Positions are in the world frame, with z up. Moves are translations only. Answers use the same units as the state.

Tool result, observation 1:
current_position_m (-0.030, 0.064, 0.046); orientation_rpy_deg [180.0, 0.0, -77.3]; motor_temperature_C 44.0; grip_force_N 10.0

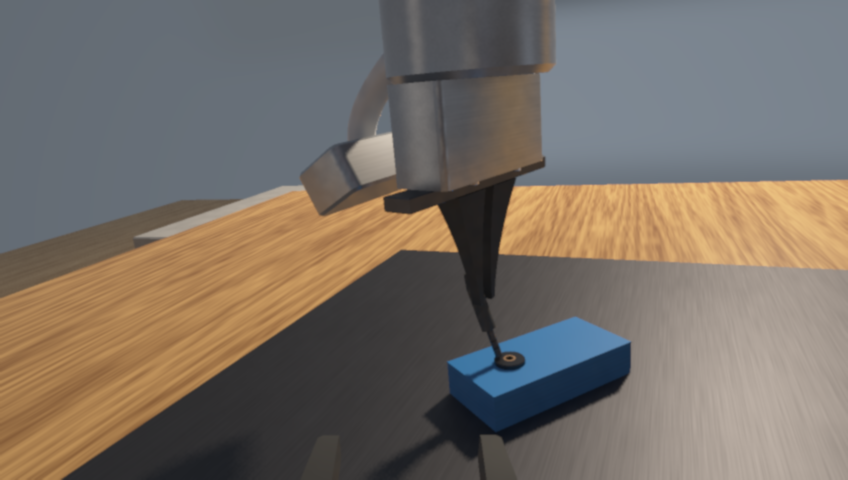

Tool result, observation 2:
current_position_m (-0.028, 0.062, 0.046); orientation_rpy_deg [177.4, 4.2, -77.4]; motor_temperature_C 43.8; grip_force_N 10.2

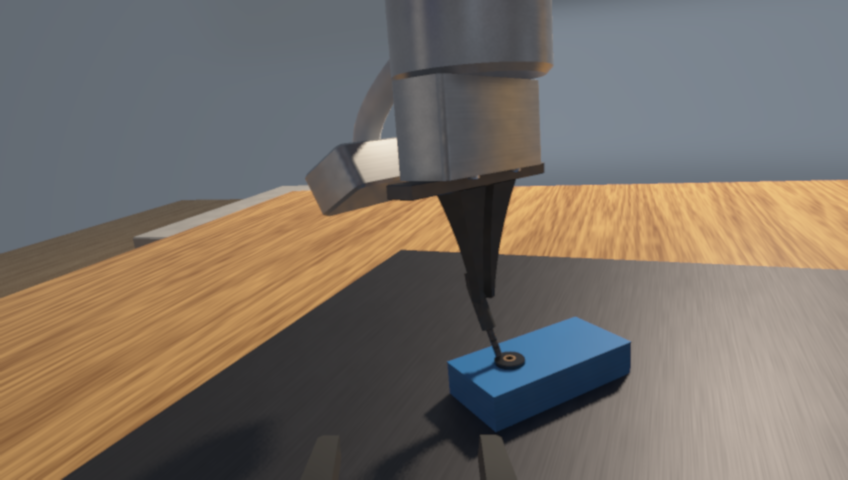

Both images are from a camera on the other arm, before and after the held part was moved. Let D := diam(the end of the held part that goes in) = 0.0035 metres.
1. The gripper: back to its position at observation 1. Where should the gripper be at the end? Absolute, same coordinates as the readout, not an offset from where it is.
(-0.030, 0.064, 0.046)
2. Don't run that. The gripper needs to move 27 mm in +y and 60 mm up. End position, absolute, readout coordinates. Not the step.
(-0.028, 0.089, 0.106)
